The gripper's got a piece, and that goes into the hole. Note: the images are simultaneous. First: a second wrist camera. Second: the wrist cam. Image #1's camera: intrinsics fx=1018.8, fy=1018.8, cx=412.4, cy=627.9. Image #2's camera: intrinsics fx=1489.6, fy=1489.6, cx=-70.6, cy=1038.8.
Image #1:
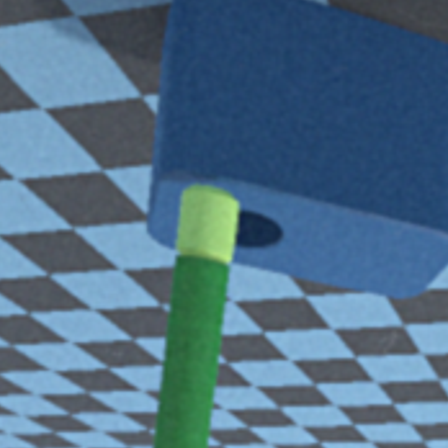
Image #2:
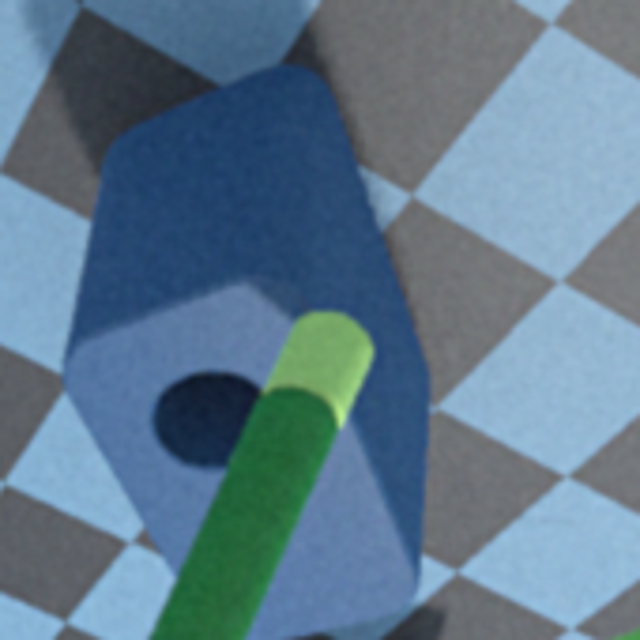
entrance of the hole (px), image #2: (212, 422)
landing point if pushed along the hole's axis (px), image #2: (336, 314)
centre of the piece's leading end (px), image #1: (211, 191)

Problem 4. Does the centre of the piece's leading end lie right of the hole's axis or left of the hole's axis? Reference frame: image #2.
right

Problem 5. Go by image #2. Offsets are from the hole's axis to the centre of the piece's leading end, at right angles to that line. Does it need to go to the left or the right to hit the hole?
left

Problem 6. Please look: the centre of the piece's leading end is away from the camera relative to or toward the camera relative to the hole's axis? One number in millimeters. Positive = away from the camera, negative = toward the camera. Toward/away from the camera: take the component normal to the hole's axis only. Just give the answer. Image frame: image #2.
-13.3

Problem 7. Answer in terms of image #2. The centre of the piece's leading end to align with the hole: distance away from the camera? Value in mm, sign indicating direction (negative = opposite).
+13.3
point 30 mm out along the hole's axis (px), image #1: (228, 413)
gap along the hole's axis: 3.2 mm
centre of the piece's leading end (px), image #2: (334, 338)
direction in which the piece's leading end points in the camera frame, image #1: [0.16, -0.97, -0.16]

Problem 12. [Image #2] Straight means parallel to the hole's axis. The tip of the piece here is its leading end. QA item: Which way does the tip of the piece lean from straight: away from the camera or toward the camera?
The tip leans 7° toward the camera.
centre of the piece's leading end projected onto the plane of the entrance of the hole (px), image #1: (213, 170)
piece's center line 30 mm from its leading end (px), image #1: (185, 404)
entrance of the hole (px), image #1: (243, 230)

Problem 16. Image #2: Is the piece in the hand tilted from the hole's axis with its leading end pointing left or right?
right

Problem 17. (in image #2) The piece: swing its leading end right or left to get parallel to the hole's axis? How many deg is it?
left, 15 degrees
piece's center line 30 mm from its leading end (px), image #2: (215, 597)

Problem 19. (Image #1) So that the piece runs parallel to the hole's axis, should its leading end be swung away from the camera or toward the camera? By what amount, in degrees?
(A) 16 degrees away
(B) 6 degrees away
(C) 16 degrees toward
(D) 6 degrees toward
A
